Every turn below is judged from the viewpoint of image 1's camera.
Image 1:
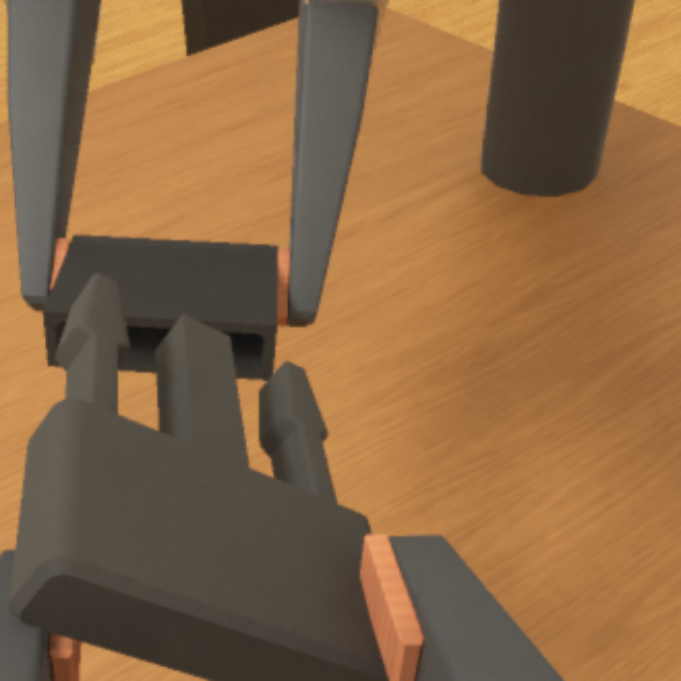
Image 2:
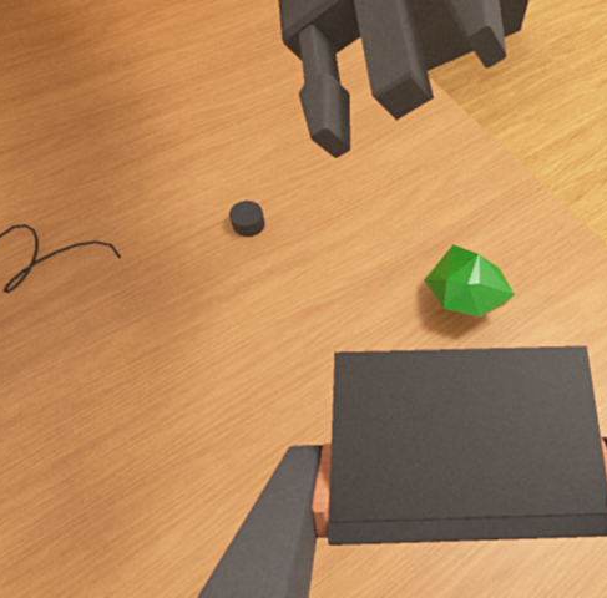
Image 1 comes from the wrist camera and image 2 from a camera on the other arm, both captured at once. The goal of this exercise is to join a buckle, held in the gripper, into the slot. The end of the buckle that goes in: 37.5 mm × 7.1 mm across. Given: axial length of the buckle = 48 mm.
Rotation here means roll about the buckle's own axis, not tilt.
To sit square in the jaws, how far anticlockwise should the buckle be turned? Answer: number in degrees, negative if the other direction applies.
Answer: 31
